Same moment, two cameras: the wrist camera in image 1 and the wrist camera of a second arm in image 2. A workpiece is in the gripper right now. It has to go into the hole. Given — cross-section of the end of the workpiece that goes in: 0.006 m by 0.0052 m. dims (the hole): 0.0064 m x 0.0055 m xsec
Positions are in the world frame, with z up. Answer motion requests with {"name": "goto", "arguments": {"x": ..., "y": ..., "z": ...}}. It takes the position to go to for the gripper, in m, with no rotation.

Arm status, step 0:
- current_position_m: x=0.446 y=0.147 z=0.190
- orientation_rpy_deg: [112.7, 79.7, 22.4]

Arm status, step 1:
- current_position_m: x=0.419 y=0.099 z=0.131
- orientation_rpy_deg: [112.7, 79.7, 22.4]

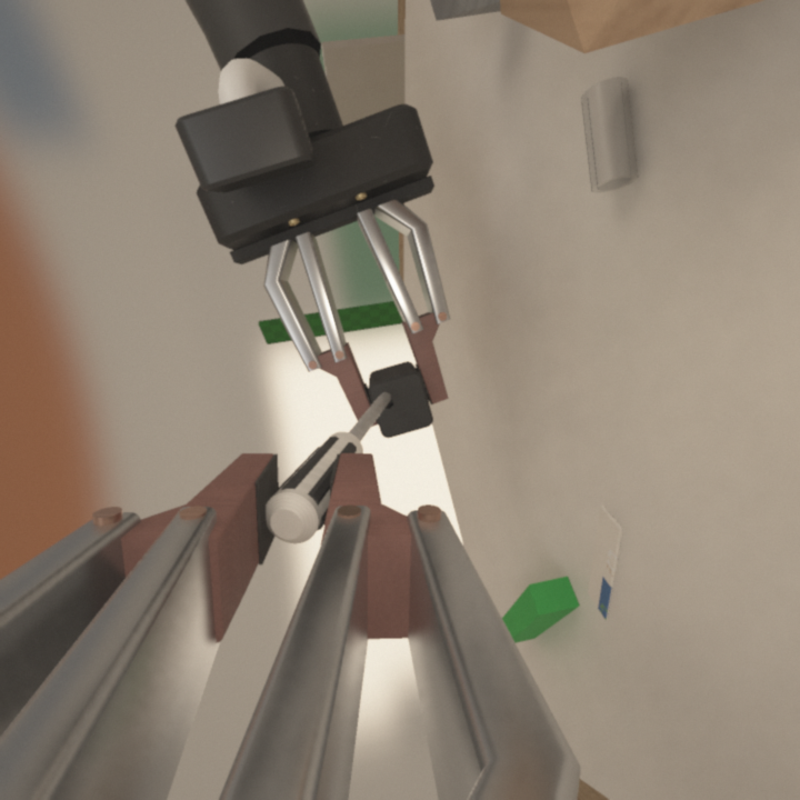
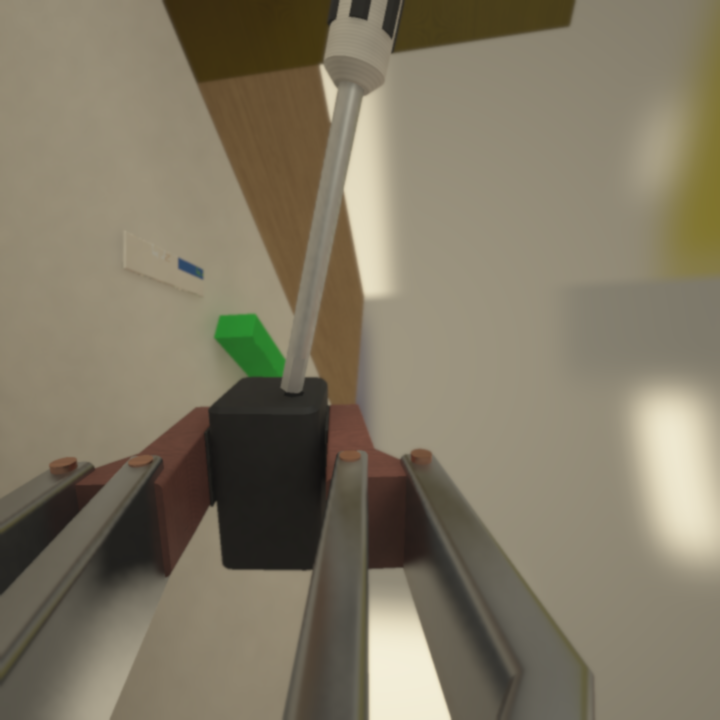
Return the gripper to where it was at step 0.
{"name": "goto", "arguments": {"x": 0.446, "y": 0.147, "z": 0.190}}
